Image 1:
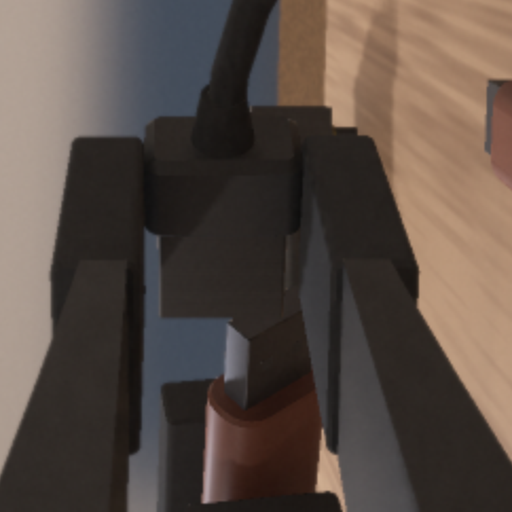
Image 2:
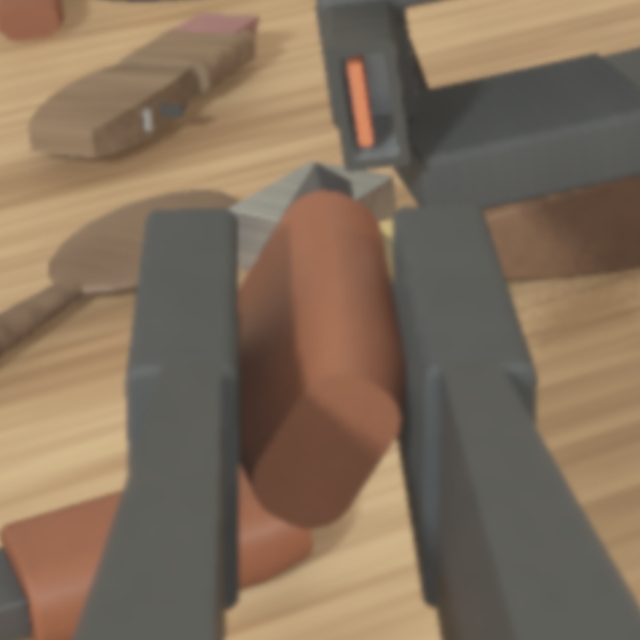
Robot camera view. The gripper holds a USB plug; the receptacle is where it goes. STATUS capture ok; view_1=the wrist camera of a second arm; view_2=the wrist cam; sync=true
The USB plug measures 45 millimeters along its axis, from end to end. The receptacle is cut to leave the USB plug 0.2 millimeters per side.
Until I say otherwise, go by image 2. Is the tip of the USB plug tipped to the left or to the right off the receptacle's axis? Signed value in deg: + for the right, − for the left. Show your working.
Tip at [305, 216]
30 mm back along its center line: [317, 357]
If it were straight, that would be at [297, 369]
The difference has a component of 20.3 px to the right
At about 11.34 px/mm, that's 20.3 / 11.34 = 1.8 mm
Its rear end leans asin(1.8 / 30) = 3° that way, so its tip points to the left
Final answer: -3
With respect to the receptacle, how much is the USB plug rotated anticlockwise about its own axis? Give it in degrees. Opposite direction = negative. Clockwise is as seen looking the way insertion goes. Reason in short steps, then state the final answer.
Across its tip, its midline runs from [286, 207] to [323, 226]
Matched to the receptacle, that would run from [284, 219] to [326, 213]
So it's rolled about 38° clockwise
Final answer: -38
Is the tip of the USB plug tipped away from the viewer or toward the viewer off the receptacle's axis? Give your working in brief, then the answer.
If it were straight, the USB plug would be seen about 26° from end-on
It's seen about 24° from end-on
Its rear end leans 26 - 24 = 2° toward the viewer, so its tip points away from the viewer
Final answer: Away
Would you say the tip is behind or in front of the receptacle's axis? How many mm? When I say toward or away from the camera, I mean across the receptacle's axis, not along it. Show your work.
Image 2: tip at [305, 216], receptacle at [368, 107]
Image 1: tip at [272, 311], receptacle at [220, 296]
Let g be the gap along the axis, d the offset away from image 2's camera, and s the offset to the right in image 2
s ≈ -6.6 mm
In image 2 it looks 11.4 mm out along the axis: 0.39 g + 0.92 d + 0.04 s = 11.4
In image 1 it looks 1.7 mm out along the axis: 0.72 g - 0.14 d + 0.68 s = 1.7
Solving: g = 10.2 mm, d = 8.3 mm
Final answer: Behind, 8.3 mm
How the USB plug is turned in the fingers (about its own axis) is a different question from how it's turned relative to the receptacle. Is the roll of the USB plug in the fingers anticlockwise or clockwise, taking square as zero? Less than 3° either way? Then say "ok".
Clockwise
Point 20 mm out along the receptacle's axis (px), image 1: [218, 413]
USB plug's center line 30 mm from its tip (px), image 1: [260, 481]
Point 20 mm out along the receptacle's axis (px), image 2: [371, 186]
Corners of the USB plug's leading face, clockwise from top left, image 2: [315, 160], [352, 180], [295, 272], [258, 252]
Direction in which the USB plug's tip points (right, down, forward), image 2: [0.01, -0.25, 0.97]
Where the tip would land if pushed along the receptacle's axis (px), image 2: [307, 175]
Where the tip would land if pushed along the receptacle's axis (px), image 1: [275, 251]
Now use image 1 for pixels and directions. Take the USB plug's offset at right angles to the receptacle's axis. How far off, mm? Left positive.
-6.7 mm
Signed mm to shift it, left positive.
6.7 mm
